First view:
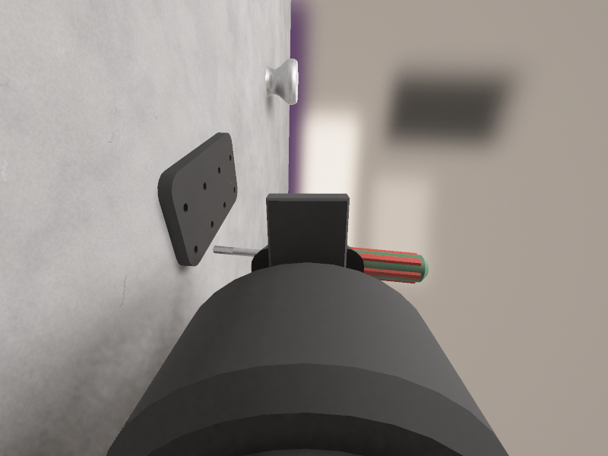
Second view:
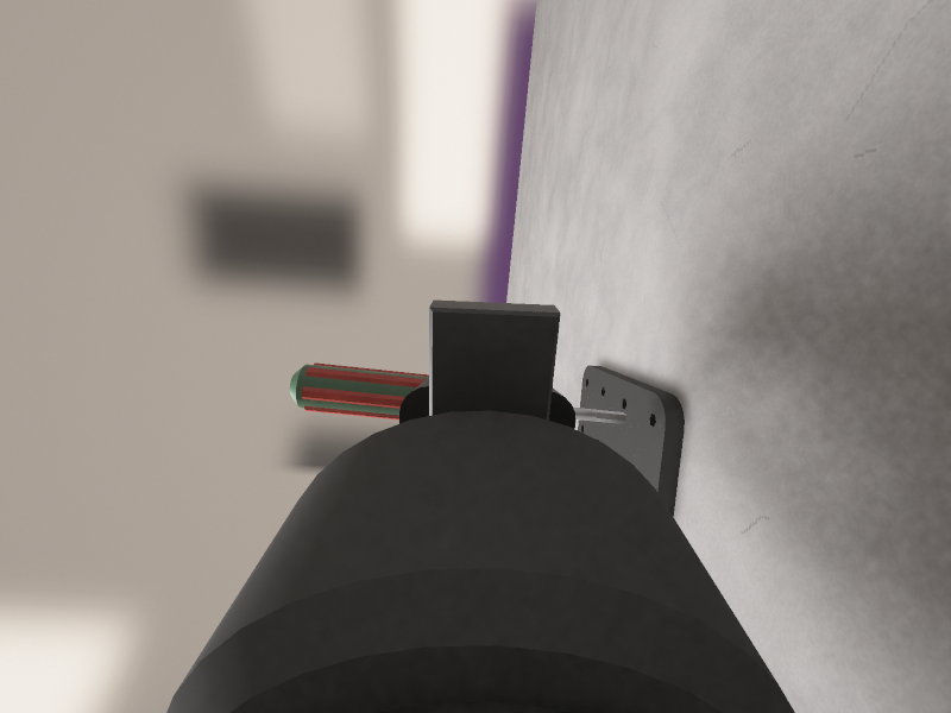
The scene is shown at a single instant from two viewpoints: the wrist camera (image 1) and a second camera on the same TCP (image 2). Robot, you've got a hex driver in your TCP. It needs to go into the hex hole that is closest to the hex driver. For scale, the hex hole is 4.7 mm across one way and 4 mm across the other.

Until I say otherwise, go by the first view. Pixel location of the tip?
(214, 249)
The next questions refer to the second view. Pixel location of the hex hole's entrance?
(652, 420)
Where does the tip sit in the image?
(624, 418)
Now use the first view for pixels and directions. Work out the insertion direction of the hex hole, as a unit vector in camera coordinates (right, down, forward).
[-1.00, -0.04, 0.03]
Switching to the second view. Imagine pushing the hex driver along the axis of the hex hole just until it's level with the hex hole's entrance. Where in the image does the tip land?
(651, 420)
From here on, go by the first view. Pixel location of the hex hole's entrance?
(195, 249)
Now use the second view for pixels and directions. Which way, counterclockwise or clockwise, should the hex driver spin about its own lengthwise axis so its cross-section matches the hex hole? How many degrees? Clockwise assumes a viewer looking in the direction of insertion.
Hard to tell from this view: probably between 8 degrees counterclockwise and 45 degrees counterclockwise. A closer look or another angle would help.
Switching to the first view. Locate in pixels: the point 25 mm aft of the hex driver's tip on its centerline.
(262, 253)
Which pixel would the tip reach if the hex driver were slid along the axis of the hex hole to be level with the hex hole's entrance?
(196, 248)
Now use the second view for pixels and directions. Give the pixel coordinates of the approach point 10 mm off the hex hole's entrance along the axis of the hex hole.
(622, 418)
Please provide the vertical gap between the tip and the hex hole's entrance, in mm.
9.2
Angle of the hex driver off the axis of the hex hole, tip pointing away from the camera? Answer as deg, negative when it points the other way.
2
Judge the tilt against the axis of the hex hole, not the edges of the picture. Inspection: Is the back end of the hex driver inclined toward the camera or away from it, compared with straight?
The back end is inclined 2° toward the camera.
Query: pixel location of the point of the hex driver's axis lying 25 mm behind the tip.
(549, 410)
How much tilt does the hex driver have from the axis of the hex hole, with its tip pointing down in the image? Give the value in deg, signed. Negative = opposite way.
2
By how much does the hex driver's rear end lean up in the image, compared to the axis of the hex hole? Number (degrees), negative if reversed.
2
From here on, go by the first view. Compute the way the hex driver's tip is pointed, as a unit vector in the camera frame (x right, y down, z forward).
[-1.00, -0.09, 0.02]
